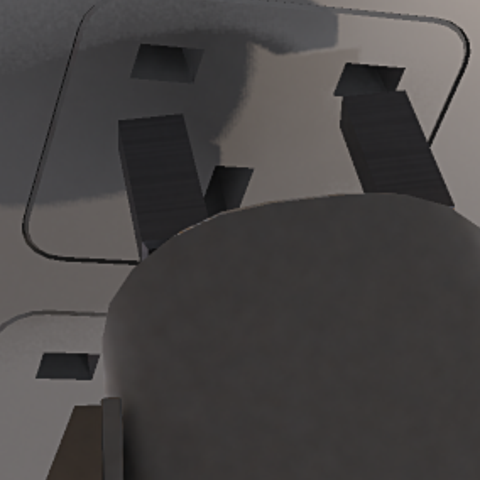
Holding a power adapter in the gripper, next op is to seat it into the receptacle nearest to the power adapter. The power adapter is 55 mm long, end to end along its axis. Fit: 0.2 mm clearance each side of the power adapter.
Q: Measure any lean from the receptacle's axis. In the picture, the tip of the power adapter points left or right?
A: right

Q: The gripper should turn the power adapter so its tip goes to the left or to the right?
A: So the tip goes to the left.

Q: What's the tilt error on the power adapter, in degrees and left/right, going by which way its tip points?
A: 2° right

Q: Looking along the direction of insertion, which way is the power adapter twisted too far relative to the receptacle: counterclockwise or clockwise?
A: counterclockwise
